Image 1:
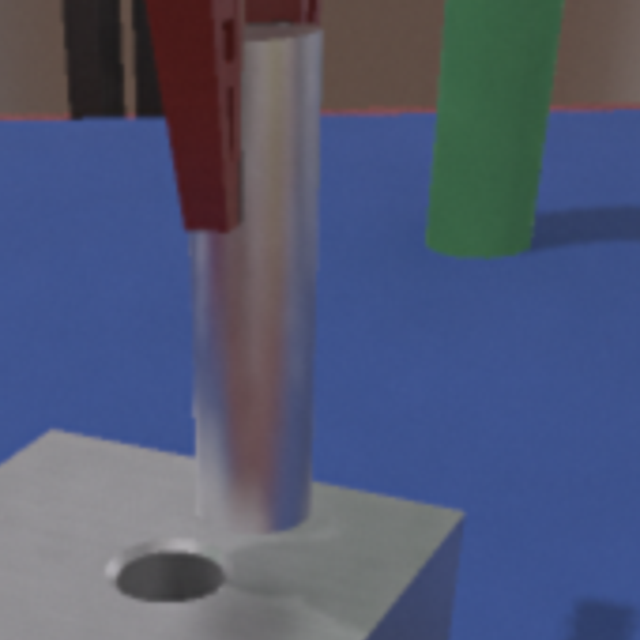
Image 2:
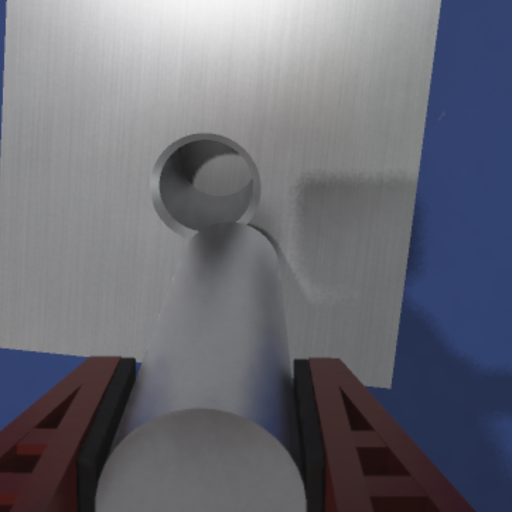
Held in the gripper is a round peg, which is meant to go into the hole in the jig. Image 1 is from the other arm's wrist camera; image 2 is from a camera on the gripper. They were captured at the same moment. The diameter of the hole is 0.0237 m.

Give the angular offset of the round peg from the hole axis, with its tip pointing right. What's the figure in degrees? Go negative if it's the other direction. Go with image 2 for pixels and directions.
-1
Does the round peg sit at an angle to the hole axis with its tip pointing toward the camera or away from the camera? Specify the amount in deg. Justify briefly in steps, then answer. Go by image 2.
Tip at [229, 271]
50 mm back along its center line: [217, 366]
If it were straight, that would be at [207, 376]
The difference has a component of 11.9 px toward the camera
At about 5.81 px/mm, that's 11.9 / 5.81 = 2.0 mm
Its back end leans asin(2.0 / 50) = 2° that way, so its tip points away from the camera
=> Away, 2°
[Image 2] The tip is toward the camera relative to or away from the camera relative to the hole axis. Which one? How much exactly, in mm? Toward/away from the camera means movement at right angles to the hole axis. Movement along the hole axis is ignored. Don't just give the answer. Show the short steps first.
Image 2: tip at [229, 271], hole at [205, 188]
Image 1: tip at [254, 510], hole at [169, 569]
Let g be the gap along the axis, d the offset away from image 2's camera, and s the offset to the right in image 2
s ≈ 11.3 mm
In image 2 it looks 15.2 mm out along the axis: 0.24 g + 0.96 d - 0.13 s = 15.2
In image 1 it looks 11.4 mm out along the axis: 0.87 g - 0.32 d + 0.37 s = 11.4
Solving: g = 13.4 mm, d = 14.0 mm
=> Away, 14.0 mm
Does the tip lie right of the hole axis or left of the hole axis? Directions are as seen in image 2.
Right
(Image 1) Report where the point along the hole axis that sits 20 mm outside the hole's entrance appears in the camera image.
[167, 483]
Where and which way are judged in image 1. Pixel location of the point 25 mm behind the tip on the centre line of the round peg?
[254, 390]
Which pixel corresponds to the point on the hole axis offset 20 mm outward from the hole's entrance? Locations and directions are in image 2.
[196, 208]
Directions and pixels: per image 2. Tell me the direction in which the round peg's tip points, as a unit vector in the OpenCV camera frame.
[0.00, -0.11, 0.99]
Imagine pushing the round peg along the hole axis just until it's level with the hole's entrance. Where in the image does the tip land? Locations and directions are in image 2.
[232, 252]
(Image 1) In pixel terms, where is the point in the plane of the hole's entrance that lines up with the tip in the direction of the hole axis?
[253, 568]
